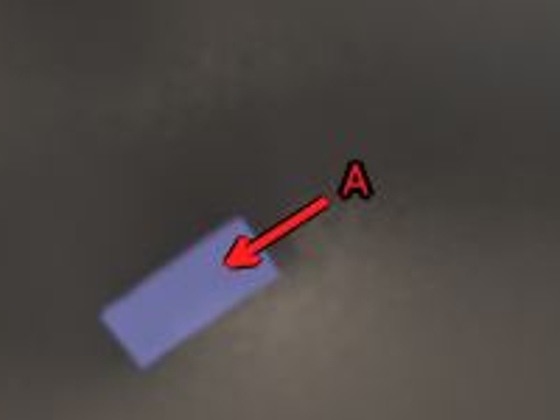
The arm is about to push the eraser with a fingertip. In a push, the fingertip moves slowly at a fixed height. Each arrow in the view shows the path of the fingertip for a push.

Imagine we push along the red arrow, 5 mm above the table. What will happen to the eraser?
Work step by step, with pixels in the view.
The push goes from [324, 201] to [230, 262].
In the view, it goes mostly left.
The center of mass is at [189, 290].
The push's line passes through the center of mass.
Pushing left, through the center of mass, slides it with almost no turn.
Answer: It slides along with almost no turn.
